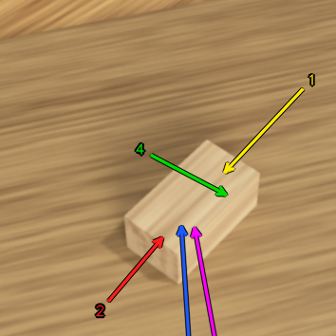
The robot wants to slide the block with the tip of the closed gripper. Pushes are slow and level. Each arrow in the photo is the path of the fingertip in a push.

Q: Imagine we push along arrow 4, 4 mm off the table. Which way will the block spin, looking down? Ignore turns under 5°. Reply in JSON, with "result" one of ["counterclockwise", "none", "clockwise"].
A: {"result": "clockwise"}

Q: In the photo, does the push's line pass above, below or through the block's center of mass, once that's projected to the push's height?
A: Above it

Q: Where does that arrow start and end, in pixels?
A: From (151, 155) to (225, 194)
